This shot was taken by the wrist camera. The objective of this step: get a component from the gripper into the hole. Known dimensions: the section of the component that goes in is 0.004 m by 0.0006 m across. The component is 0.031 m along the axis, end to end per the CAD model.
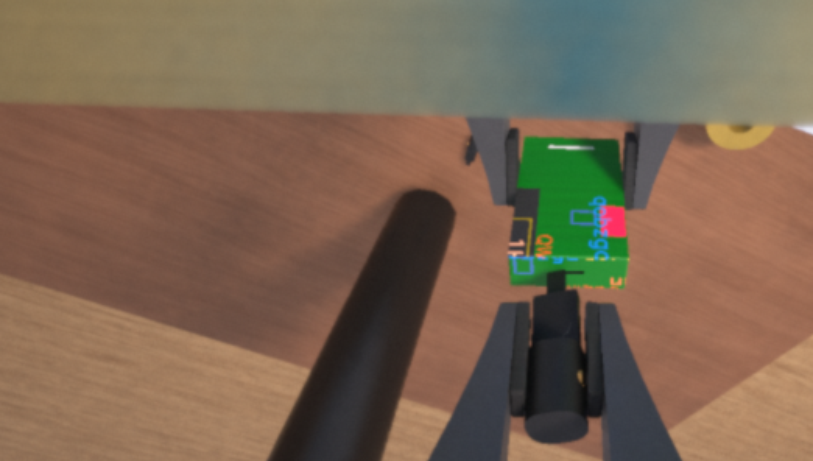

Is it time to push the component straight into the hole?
Not yet. Swing the component's tail end 2° left and 5° to the far side, pivoting on its tip. Turn it 15° clockwise, as seen from its tail end. Move the component 3.7 mm right and 1.1 mm to the far side. Then slide it straight in.

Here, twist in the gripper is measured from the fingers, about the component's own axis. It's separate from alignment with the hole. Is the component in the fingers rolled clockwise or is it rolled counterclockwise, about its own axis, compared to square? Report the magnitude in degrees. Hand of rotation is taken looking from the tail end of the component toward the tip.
Hard to tell from this view: probably between 1° counterclockwise and 34° counterclockwise. A closer look or another angle would help.

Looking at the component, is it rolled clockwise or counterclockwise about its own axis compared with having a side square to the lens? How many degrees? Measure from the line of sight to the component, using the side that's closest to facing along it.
Unclear from this view: probably between 7° counterclockwise and 40° counterclockwise. I'd look again from closer, or from another side.
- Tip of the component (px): (556, 271)
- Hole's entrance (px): (573, 272)
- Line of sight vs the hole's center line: 55°
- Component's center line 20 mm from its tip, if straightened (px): (551, 366)
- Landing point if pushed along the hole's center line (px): (556, 268)
